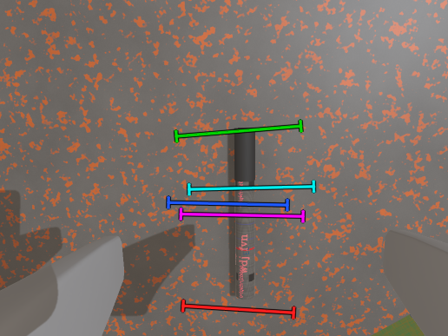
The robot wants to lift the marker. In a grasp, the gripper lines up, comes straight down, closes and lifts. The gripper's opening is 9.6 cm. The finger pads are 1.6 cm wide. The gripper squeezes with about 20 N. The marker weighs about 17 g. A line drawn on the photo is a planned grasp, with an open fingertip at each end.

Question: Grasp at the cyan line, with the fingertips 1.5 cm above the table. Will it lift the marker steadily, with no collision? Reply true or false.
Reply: false
